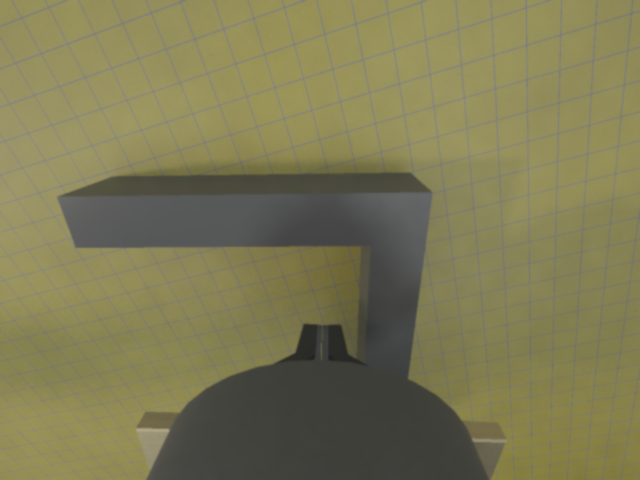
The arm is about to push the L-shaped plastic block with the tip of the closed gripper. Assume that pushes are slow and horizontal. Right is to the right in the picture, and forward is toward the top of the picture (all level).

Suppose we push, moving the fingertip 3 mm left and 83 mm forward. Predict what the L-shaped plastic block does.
It slides along with almost no turn.
